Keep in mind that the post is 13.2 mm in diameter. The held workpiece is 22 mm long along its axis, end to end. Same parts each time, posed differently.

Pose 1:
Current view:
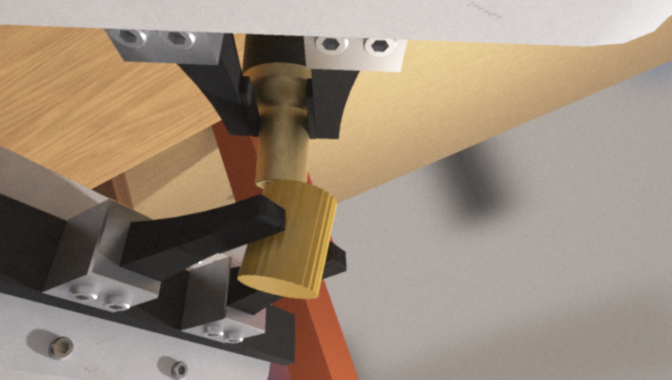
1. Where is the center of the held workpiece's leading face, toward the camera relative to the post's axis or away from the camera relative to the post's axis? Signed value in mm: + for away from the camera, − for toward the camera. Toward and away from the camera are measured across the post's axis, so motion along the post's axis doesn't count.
-6.4

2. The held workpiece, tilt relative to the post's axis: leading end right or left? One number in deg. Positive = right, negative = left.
10

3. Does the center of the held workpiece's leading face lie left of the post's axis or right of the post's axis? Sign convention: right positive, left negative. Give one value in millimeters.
5.0

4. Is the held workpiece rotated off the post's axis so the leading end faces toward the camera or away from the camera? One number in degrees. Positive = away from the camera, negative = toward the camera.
13
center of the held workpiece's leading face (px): [300, 197]
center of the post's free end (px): [280, 186]
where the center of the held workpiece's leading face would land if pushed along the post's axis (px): [301, 182]

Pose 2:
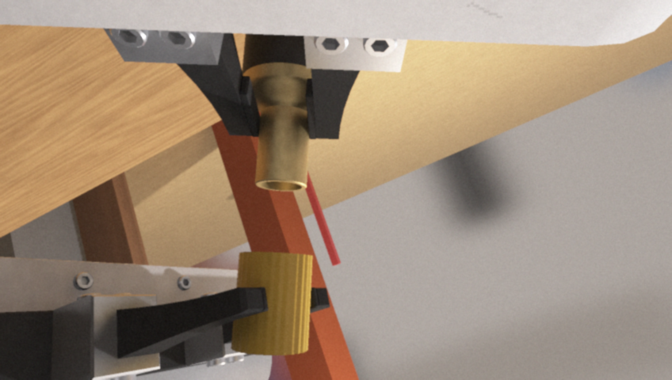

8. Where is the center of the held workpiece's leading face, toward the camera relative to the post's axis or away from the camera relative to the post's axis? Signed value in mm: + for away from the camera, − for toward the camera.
0.0

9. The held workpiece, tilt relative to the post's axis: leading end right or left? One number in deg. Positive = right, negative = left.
0

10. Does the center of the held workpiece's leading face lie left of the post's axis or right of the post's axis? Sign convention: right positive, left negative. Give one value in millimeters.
0.0

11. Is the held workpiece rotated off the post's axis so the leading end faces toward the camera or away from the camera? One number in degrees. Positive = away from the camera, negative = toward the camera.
0
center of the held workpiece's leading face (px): [276, 254]
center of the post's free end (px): [280, 186]
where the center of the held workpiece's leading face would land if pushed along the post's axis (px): [280, 186]

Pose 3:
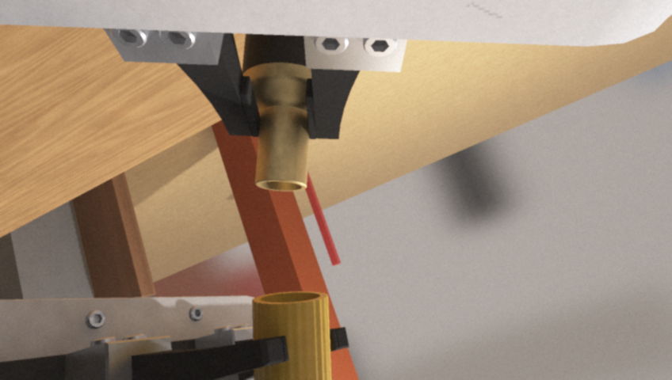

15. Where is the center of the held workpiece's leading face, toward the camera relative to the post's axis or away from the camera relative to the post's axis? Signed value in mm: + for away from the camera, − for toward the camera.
-2.5

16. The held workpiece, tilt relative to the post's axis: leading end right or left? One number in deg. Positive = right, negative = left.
-5

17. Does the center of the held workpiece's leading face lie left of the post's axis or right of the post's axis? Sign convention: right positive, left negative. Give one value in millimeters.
4.1

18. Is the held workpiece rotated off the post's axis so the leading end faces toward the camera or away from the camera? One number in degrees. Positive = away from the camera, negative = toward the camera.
-6
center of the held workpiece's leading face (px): [290, 297]
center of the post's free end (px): [280, 186]
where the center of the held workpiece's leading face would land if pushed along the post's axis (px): [297, 185]

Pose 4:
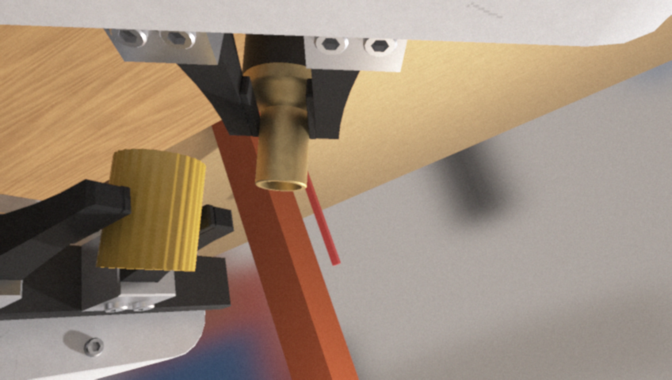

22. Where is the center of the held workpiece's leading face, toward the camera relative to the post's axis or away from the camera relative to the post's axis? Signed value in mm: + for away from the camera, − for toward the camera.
-14.1

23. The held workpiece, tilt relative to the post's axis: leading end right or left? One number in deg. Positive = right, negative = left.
0

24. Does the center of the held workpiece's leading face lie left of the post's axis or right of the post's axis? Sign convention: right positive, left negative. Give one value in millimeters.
-27.1

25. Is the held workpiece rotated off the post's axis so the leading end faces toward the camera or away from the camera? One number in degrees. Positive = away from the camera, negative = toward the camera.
0
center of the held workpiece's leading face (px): [161, 161]
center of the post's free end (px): [280, 186]
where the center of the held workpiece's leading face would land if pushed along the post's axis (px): [161, 160]
